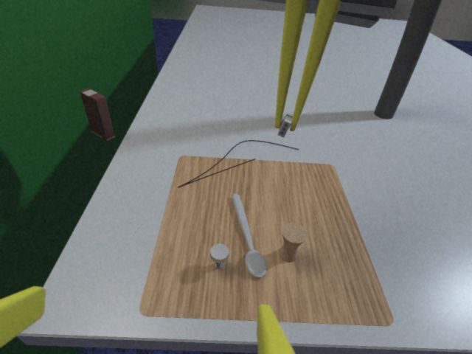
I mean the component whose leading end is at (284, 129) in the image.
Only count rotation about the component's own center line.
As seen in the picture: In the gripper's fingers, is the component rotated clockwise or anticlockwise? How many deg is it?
14.1° clockwise

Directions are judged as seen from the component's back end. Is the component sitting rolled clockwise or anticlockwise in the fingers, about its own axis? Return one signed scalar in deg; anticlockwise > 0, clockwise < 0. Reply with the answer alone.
14.1

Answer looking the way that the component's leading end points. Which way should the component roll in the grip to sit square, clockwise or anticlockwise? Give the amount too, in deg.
14.1° clockwise
